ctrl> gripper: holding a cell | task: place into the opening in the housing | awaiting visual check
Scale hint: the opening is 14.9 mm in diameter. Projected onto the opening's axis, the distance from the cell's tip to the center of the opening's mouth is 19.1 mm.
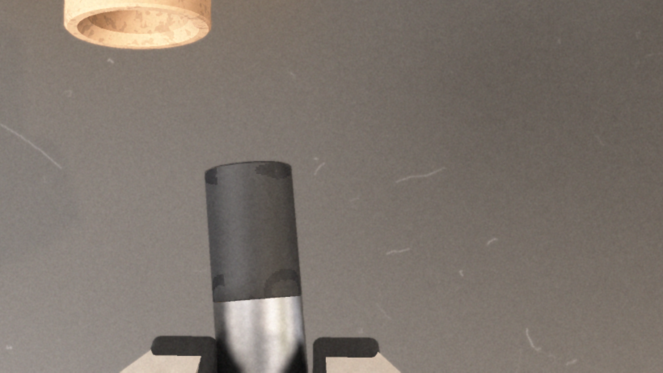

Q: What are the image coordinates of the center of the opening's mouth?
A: (138, 29)
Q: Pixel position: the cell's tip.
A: (247, 167)
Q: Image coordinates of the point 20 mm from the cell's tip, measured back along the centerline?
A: (256, 291)
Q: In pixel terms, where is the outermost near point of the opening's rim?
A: (135, 13)
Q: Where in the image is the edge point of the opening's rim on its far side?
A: (141, 43)
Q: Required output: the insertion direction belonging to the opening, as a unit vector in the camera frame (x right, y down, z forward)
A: [-0.03, -0.98, 0.18]
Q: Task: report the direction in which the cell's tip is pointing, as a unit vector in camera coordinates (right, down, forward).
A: [-0.08, -0.98, 0.18]
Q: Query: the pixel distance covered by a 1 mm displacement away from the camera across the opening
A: 2.1
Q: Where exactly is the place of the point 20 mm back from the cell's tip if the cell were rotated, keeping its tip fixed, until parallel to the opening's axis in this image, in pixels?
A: (250, 291)
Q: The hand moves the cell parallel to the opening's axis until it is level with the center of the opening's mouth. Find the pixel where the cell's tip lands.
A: (245, 54)
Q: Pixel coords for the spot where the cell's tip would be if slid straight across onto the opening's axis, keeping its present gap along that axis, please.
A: (138, 154)
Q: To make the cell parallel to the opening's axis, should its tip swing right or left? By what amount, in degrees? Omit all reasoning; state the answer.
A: 3 deg right
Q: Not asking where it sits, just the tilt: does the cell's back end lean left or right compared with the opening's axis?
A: Right
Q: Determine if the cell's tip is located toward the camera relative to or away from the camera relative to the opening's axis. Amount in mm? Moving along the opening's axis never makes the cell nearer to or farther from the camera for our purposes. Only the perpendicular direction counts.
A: 14 mm away
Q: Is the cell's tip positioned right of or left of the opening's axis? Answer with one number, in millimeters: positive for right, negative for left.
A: +17
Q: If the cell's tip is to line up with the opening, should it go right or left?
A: Left
